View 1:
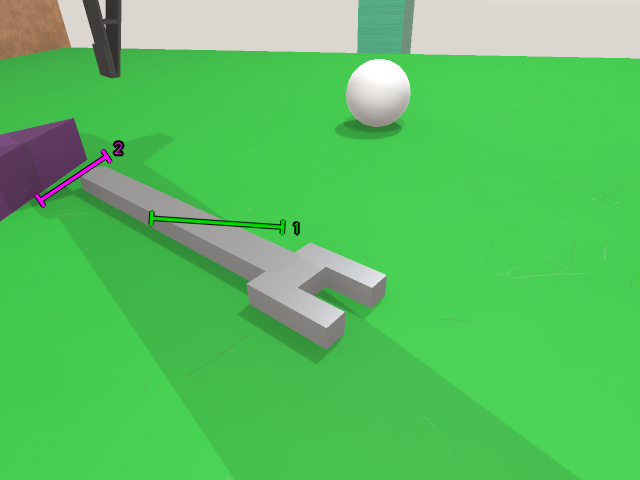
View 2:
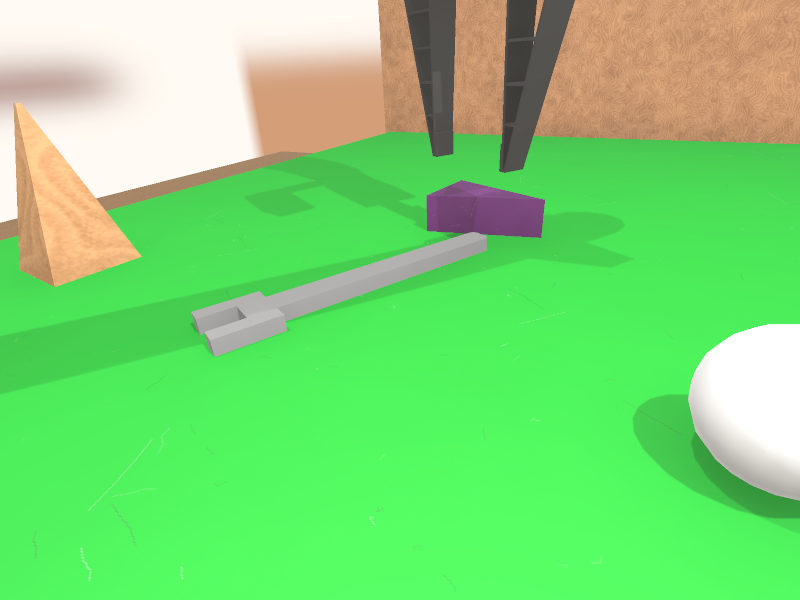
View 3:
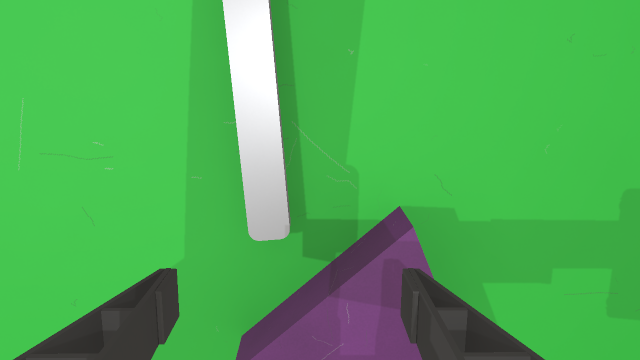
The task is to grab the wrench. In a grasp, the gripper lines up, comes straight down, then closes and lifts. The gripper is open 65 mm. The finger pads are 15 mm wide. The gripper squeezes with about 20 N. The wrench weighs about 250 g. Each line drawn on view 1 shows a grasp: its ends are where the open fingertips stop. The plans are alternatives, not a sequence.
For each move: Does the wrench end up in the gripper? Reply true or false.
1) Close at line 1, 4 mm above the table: false
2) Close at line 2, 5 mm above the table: false
